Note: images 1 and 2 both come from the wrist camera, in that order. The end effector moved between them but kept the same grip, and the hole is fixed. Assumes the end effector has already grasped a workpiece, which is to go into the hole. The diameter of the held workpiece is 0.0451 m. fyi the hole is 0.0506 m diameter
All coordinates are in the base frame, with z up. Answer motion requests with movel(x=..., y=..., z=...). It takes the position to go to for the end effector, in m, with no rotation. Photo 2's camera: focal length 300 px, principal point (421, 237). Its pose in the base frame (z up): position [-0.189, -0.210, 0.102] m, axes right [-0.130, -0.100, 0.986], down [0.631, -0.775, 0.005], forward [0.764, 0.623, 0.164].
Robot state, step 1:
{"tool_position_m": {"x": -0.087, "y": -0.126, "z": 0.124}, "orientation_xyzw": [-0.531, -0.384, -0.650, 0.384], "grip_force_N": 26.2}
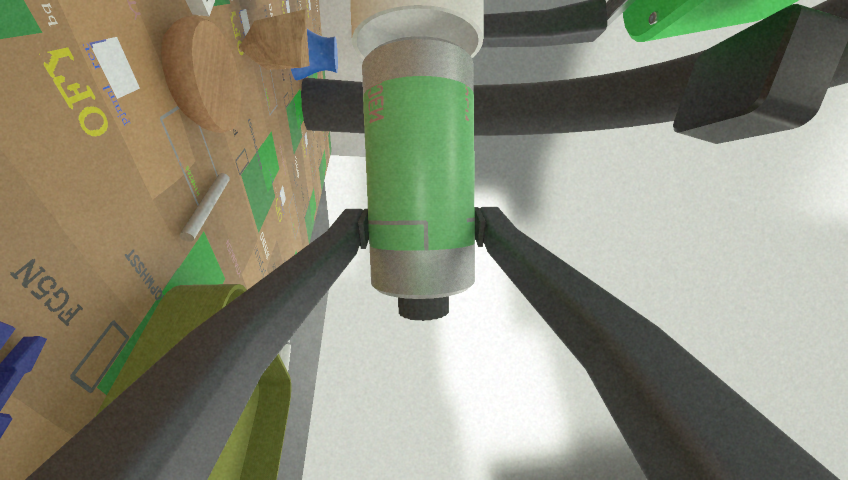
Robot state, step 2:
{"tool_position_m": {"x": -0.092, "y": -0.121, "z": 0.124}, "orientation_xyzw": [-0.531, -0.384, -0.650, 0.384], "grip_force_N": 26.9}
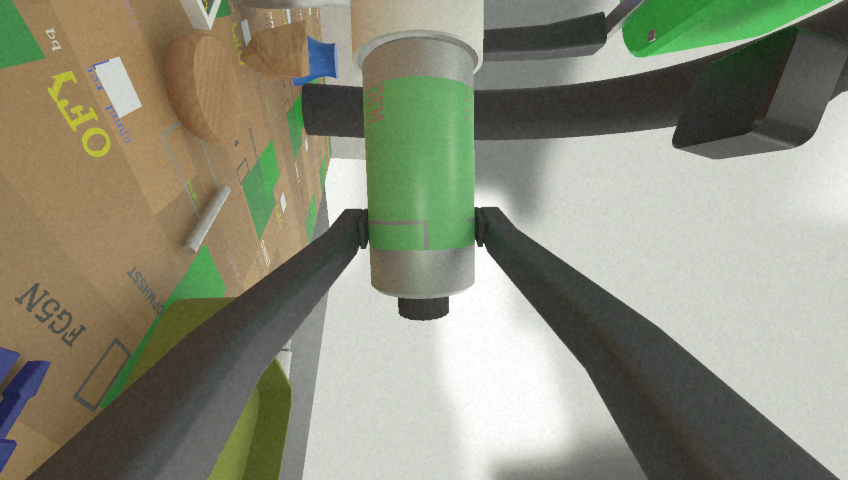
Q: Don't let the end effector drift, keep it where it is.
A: movel(x=-0.092, y=-0.121, z=0.124)
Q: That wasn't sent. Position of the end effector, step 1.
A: {"x": -0.087, "y": -0.126, "z": 0.124}
